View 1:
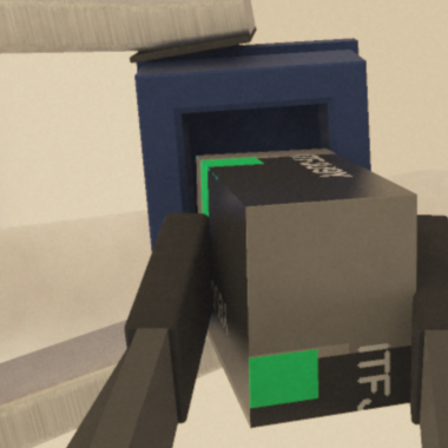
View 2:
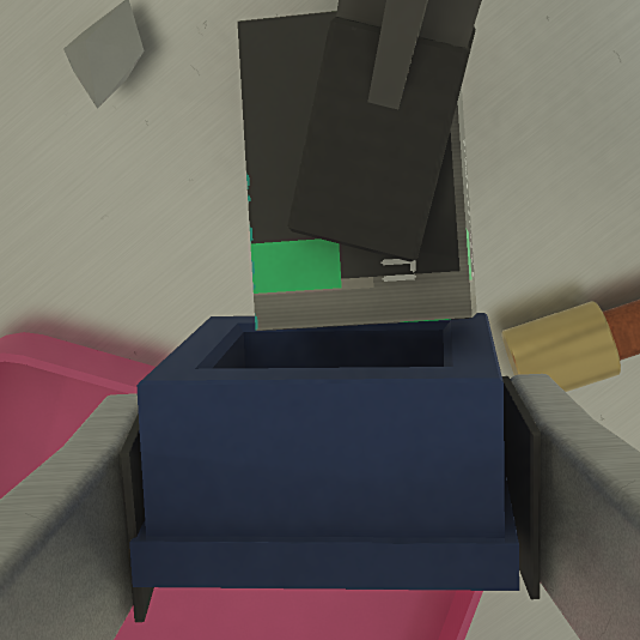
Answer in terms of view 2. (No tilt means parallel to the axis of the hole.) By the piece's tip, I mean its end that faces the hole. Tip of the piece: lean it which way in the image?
Left
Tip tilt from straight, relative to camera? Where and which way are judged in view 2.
11° toward the camera.
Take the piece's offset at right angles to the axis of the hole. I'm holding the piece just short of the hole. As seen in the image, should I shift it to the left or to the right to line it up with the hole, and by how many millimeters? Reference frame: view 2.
To the left, 5.2 mm
